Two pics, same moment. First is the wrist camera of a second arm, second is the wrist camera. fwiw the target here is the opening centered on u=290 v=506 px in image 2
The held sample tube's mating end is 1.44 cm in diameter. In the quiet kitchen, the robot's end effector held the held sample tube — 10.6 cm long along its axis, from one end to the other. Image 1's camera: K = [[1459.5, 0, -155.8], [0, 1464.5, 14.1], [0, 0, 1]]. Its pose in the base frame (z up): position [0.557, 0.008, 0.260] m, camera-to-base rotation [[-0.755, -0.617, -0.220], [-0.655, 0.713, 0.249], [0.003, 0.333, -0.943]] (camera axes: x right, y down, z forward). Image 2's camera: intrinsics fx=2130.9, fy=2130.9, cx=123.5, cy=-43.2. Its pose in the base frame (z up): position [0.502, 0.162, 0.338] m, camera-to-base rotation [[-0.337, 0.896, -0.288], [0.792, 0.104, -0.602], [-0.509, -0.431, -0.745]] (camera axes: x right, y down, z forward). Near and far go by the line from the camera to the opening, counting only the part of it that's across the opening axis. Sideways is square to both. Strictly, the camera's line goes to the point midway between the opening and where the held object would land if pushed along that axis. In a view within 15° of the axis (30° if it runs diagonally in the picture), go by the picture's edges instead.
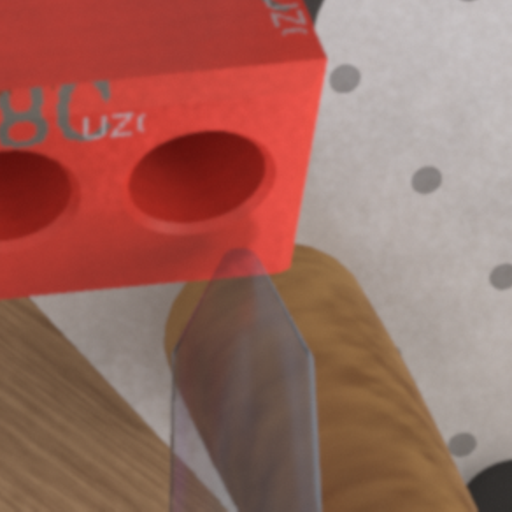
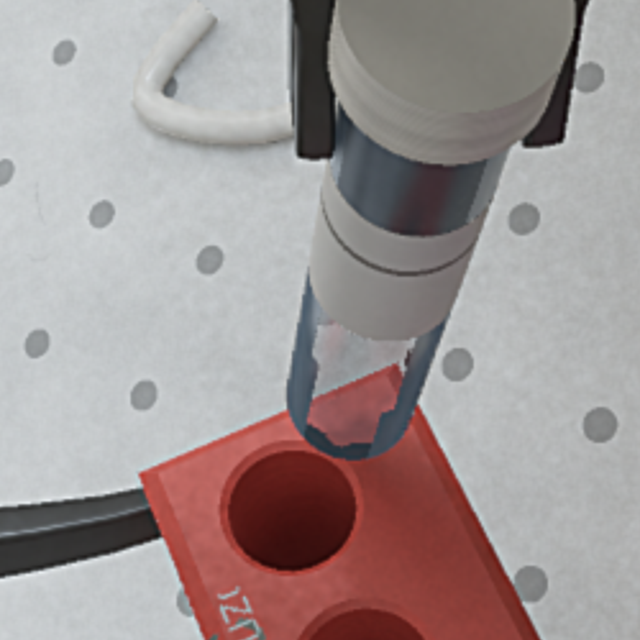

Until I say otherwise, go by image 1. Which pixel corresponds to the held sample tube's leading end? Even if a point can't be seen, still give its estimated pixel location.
[240, 256]
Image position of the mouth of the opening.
[198, 184]
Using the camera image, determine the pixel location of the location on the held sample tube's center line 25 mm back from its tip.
[243, 468]
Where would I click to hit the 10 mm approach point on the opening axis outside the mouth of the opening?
[221, 256]
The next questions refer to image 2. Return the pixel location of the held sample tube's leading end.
[341, 430]
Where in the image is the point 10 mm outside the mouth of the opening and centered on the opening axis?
[280, 468]
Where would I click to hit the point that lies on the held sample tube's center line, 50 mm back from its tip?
[382, 278]
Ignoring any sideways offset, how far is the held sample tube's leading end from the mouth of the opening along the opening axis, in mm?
3.6 mm
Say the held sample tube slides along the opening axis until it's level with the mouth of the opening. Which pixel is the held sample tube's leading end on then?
[344, 444]
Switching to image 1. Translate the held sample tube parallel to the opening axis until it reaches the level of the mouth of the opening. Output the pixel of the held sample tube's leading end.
[232, 232]
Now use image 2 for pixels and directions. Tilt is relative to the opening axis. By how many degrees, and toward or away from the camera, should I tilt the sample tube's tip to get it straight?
12 degrees, toward the camera.
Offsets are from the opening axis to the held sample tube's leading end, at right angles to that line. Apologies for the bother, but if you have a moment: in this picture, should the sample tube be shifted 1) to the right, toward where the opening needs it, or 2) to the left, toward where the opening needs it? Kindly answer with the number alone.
2
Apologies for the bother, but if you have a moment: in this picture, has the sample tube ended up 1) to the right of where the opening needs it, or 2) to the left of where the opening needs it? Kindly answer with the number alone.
1
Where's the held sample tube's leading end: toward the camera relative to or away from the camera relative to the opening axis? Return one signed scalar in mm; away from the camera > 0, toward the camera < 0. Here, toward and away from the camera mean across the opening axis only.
6.0
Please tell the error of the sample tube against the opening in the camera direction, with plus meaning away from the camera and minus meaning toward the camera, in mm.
+6.0 mm
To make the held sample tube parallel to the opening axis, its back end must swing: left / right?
left
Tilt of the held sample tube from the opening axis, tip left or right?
left
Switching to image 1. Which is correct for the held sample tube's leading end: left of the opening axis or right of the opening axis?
right
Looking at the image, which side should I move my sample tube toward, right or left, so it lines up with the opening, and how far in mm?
Left, 1.9 mm
